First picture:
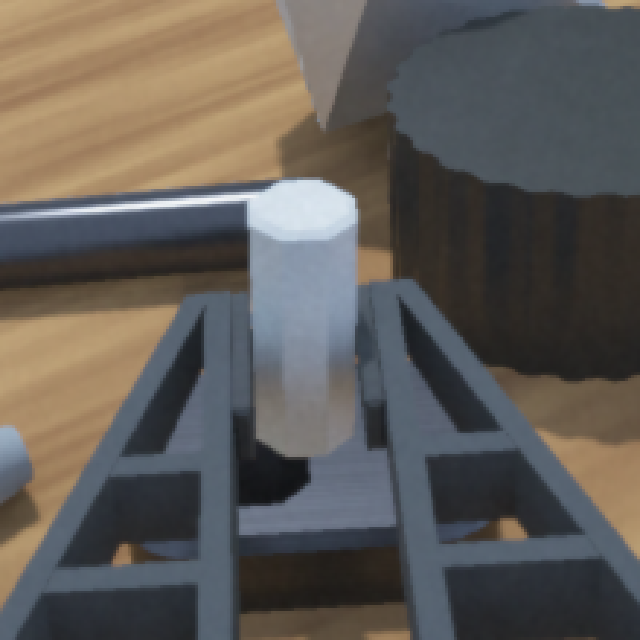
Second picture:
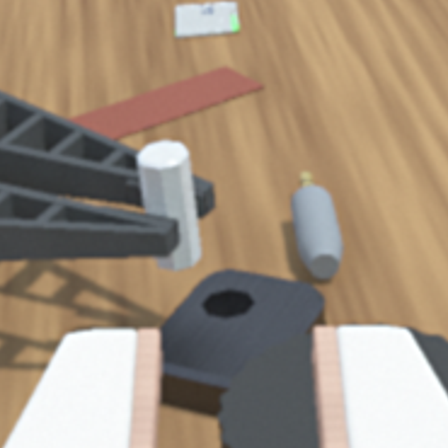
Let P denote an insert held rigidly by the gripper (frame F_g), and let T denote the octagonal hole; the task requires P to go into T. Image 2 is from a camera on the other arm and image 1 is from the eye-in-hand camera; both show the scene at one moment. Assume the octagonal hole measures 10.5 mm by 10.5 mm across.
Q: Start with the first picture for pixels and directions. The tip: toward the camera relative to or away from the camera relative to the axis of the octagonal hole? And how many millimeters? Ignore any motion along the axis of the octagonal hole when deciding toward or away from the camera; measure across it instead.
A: 8 mm toward
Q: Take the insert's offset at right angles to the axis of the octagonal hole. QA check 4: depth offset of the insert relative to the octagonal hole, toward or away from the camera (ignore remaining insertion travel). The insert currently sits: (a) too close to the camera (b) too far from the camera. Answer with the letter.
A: a
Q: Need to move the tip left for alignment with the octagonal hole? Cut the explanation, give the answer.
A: Yes
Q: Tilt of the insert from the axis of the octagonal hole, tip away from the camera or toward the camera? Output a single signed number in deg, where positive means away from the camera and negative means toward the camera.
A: 0
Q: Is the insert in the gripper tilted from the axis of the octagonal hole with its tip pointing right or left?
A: Left
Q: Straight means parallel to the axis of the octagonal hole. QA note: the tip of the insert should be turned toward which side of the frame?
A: Right
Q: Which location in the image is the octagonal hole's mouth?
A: [259, 471]
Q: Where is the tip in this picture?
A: [303, 429]
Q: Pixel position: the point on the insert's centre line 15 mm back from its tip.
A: [302, 300]
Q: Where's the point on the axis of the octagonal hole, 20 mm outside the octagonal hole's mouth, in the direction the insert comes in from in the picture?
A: [244, 315]
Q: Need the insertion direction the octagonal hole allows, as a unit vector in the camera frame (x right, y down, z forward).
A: [0.08, 0.82, 0.56]
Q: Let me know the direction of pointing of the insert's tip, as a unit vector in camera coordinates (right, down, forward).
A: [0.03, 0.82, 0.56]
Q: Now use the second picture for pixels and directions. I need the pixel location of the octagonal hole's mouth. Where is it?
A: [228, 303]
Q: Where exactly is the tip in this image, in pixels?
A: [177, 259]
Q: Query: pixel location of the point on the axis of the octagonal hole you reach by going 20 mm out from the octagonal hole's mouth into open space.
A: [220, 220]
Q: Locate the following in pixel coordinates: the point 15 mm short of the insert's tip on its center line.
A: [168, 196]
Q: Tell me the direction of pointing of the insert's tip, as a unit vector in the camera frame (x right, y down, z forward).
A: [0.10, 0.83, 0.55]
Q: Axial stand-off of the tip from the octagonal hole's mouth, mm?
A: 12 mm
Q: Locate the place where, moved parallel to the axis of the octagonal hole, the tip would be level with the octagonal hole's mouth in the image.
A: [182, 308]
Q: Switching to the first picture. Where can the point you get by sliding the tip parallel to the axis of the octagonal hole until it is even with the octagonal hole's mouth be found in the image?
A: [310, 522]
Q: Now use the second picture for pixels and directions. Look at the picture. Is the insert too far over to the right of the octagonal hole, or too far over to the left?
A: left
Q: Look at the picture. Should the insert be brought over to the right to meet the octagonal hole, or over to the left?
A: right
